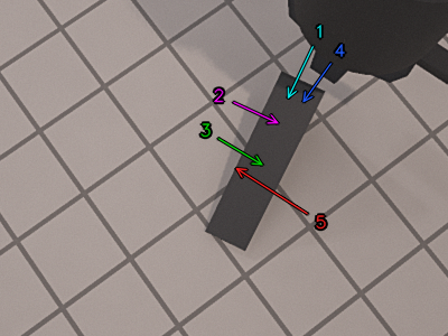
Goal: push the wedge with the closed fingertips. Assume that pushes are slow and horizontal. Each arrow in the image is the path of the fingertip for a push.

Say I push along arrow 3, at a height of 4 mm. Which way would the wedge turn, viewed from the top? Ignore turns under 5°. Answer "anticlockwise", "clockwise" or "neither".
anticlockwise
